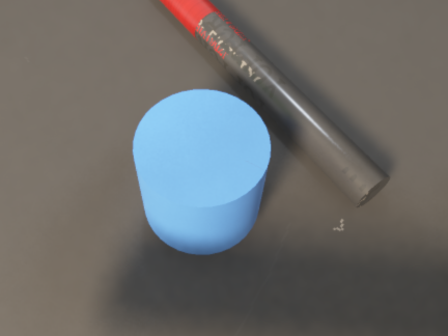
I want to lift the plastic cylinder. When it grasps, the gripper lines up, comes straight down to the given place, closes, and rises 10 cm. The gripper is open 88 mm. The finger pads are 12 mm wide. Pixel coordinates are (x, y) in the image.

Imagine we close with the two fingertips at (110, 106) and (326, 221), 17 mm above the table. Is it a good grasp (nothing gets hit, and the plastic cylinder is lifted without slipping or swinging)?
Yes
